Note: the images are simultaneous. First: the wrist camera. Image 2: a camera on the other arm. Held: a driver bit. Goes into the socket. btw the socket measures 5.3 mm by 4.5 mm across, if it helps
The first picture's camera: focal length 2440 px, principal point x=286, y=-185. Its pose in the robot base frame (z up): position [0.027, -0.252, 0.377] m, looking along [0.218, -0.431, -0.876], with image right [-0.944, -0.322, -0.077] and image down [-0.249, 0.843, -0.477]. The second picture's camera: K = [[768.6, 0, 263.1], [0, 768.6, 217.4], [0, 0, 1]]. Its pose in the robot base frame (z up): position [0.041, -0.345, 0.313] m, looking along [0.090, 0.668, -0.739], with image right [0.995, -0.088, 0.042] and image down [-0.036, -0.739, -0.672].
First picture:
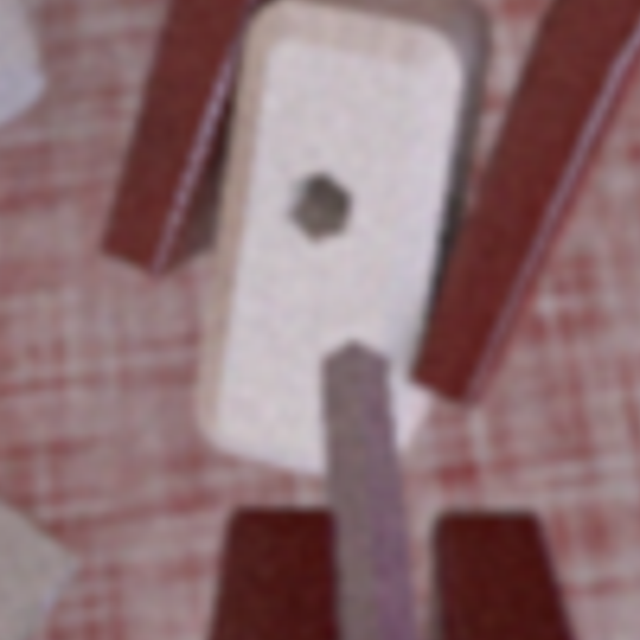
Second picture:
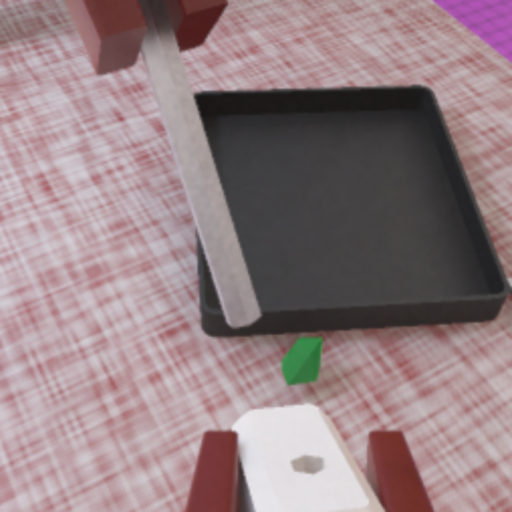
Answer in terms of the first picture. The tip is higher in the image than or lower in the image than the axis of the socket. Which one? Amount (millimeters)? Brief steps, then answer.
Tip at x=354, y=372, socket at x=319, y=206
Gap along the axis ≈ 19.0 mm
Pushed straight in, it lands at x=415, y=275
Its miss has a component of 61.3 px down in the image
Scale that way ≈ 14.19 px/mm
Offset = 61.3 / 14.19 = 4.3 mm
=> 4.3 mm lower
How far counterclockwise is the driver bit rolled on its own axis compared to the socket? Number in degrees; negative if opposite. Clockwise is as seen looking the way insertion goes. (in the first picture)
7
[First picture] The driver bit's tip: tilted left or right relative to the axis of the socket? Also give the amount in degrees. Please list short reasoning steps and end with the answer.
Tip at x=354, y=372
30 mm back along its center line: x=373, y=627
If it were straight, that would be at x=218, y=587
The difference has a component of 150.8 px right
At about 20.11 px/mm, that's 150.8 / 20.11 = 7.5 mm
Its rear end leans asin(7.5 / 30) = 14° that way, so its tip points left
=> 14° left
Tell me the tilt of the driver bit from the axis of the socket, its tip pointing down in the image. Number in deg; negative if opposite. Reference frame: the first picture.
-3
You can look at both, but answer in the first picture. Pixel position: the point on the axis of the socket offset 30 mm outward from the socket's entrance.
x=195, y=356
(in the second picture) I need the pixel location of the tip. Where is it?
x=244, y=320
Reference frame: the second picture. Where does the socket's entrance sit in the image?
x=308, y=464
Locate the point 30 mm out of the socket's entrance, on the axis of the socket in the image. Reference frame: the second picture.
x=304, y=238
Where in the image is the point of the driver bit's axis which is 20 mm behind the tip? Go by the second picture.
x=197, y=172
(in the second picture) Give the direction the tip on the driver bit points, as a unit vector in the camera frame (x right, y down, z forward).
[0.28, 0.94, 0.21]
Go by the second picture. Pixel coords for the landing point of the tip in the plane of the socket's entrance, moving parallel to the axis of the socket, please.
x=249, y=458
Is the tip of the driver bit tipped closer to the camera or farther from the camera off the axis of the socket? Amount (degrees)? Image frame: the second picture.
2° farther
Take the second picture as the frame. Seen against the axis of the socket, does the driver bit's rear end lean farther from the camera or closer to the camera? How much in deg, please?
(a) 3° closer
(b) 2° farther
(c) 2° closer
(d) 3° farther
c
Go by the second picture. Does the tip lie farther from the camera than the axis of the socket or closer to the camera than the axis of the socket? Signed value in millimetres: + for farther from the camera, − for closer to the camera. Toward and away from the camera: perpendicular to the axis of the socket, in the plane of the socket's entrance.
2.0
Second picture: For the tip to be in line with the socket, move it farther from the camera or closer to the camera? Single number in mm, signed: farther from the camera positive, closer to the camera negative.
-2.0
